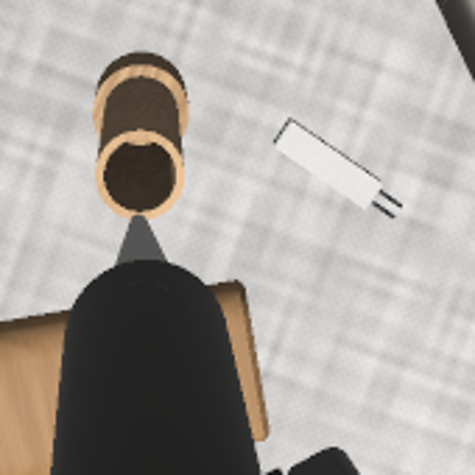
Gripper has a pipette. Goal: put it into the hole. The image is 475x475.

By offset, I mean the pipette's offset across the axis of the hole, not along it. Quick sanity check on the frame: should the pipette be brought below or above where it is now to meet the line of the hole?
Below

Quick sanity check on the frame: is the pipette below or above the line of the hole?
Above
